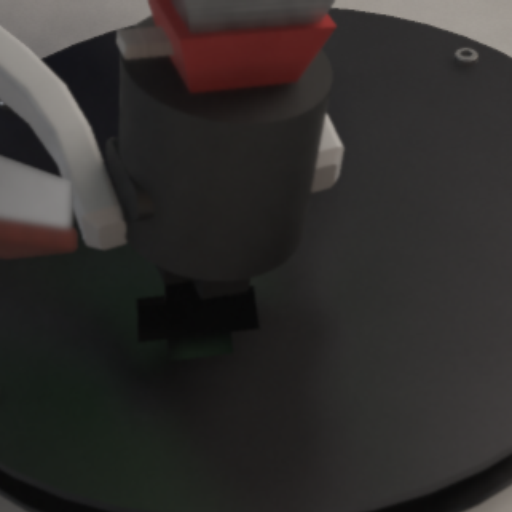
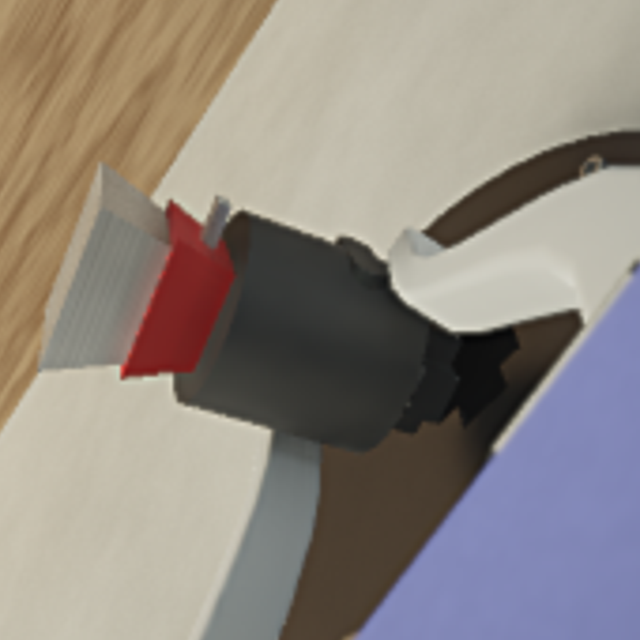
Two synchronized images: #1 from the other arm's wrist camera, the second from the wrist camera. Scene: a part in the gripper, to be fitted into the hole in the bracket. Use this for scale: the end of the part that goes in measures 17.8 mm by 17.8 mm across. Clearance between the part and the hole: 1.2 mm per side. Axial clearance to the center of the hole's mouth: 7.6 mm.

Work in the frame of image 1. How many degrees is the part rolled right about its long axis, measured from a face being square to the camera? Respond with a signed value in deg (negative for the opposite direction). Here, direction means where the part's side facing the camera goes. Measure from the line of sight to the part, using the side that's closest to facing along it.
23.7

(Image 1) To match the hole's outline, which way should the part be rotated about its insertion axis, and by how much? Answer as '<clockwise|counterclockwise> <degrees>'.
clockwise 15.8

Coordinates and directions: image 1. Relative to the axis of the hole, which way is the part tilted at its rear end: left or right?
right

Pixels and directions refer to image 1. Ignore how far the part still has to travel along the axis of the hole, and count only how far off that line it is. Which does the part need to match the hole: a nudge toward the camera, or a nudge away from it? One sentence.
It needs a nudge toward the camera.

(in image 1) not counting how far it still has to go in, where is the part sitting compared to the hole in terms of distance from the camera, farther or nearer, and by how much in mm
farther, 4.4 mm

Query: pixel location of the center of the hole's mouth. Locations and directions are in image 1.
(197, 313)

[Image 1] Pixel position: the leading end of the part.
(206, 260)

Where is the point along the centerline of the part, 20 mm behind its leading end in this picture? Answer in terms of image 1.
(217, 163)

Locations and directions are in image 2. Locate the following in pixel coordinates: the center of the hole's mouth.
(471, 365)

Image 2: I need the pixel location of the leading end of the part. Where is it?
(432, 376)

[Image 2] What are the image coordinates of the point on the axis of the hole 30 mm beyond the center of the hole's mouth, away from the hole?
(326, 288)

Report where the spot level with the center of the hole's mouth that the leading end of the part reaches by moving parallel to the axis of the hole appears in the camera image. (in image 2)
(466, 394)

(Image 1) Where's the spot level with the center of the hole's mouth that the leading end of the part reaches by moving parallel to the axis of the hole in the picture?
(211, 293)

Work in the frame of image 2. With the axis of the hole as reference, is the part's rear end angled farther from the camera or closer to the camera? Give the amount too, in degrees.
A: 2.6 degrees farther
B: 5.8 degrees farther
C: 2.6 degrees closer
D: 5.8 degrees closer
B

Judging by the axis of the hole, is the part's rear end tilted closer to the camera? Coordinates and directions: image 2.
no
